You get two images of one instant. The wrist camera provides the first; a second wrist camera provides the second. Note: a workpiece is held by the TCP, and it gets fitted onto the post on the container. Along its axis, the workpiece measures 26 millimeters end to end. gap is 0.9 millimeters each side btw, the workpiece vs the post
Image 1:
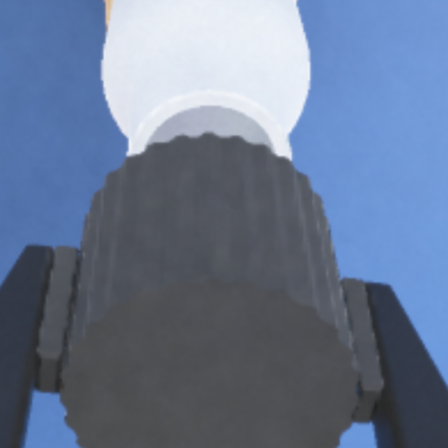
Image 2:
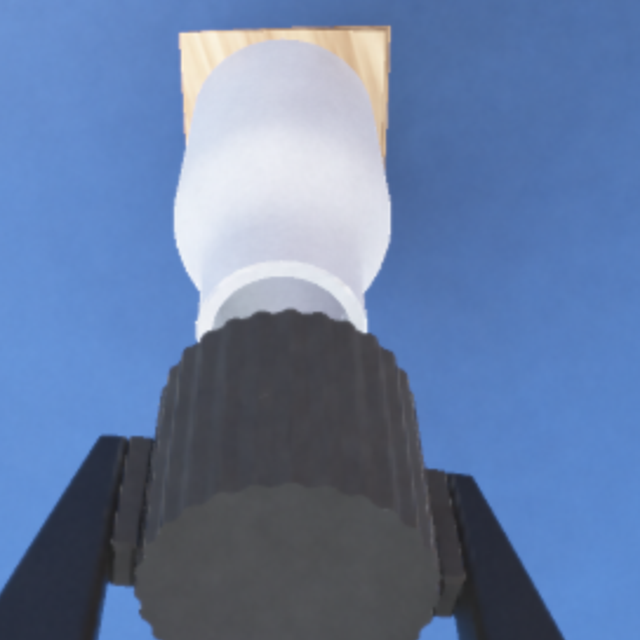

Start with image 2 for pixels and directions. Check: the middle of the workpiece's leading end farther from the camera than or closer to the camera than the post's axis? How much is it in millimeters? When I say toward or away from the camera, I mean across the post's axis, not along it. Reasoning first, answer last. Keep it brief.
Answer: Image 2: leading end at [287, 416], post at [281, 336]
Image 1: leading end at [206, 242], post at [209, 166]
Let g be the gap along the axis, d the offset away from image 2's camera, and s the offset to the right in image 2
s ≈ 0.6 mm
In image 2 it looks 8.6 mm out along the axis: 0.56 g + 0.83 d = 8.6
In image 1 it looks 8.4 mm out along the axis: 0.48 g - 0.87 d - 0.03 s = 8.4
Solving: g = 16.3 mm, d = -0.7 mm
Answer: closer, 0.7 mm
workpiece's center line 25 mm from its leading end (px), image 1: [209, 393]
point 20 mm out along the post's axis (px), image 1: [212, 256]
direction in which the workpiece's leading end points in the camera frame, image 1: [-0.01, -0.57, 0.82]
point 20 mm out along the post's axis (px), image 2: [281, 443]
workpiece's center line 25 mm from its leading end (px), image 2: [287, 588]
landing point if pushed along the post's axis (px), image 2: [287, 332]
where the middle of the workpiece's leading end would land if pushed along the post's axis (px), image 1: [204, 171]

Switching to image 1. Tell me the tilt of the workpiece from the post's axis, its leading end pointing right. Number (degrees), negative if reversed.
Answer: 0
